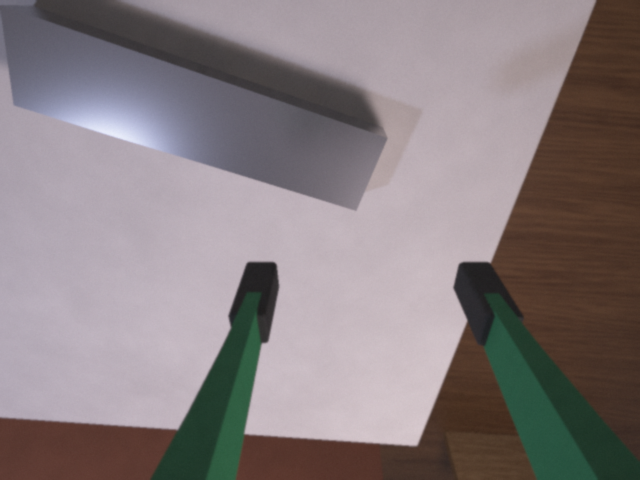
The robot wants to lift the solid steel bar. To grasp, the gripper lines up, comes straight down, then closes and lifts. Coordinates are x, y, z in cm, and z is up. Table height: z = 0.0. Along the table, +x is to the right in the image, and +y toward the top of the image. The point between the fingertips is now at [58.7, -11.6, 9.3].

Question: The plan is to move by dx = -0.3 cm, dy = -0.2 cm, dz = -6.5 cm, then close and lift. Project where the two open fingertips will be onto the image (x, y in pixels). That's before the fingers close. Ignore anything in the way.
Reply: [291, 192] and [408, 192]

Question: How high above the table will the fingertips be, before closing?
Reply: 2.8 cm

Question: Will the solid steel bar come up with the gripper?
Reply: No.

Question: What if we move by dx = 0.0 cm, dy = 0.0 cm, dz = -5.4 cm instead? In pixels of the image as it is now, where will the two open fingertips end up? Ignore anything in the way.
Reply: [294, 199] and [419, 198]

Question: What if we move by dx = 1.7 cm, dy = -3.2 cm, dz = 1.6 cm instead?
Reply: [330, 383] and [502, 386]

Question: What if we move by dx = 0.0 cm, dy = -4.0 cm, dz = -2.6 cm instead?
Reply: [292, 310] and [419, 311]

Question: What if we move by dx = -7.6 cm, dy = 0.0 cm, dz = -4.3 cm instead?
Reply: [113, 208] and [242, 207]

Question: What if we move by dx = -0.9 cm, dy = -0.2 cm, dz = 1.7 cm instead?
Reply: [239, 318] and [439, 319]

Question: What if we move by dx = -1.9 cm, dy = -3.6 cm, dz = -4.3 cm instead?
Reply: [254, 278] and [371, 279]

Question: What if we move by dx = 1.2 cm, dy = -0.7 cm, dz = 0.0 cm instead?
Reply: [316, 293] and [488, 294]
